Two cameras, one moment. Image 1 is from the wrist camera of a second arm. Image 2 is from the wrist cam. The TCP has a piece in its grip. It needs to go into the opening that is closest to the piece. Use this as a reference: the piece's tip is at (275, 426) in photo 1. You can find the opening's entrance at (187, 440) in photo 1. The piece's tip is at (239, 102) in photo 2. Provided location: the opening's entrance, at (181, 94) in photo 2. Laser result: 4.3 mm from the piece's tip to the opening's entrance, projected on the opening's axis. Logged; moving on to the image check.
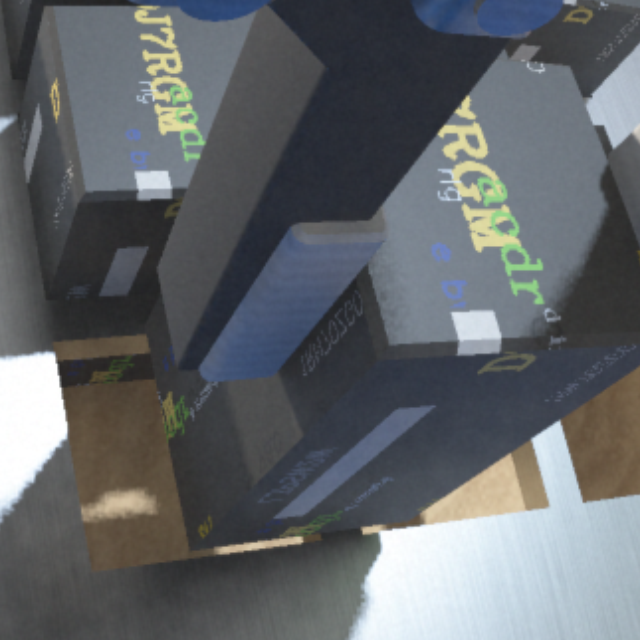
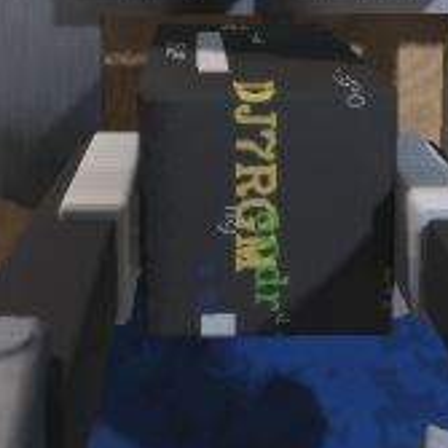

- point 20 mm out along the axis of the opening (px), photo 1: (230, 381)
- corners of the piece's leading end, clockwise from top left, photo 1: (150, 334), (348, 321), (398, 517), (193, 545)
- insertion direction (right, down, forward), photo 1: [-0.28, 0.28, 0.92]
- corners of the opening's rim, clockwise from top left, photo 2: (99, 16), (262, 14), (261, 171), (103, 173)
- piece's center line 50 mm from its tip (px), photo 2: (261, 191)
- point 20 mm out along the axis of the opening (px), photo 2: (180, 120)
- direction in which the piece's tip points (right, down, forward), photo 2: [-0.01, -0.13, 0.99]
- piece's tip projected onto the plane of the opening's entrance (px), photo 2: (237, 97)
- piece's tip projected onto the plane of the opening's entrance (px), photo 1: (265, 437)
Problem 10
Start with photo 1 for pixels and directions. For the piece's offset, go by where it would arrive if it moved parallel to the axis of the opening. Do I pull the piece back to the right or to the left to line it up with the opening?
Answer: left
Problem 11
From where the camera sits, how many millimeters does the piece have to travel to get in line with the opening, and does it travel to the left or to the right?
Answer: 10.9 mm, to the left
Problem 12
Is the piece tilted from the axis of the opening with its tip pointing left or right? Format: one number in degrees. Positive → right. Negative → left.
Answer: 0
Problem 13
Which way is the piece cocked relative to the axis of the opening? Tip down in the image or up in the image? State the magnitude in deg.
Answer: 0 degrees
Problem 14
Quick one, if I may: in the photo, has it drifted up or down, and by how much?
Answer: Up, 1.6 mm
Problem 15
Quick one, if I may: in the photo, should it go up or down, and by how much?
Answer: Down, 1.6 mm
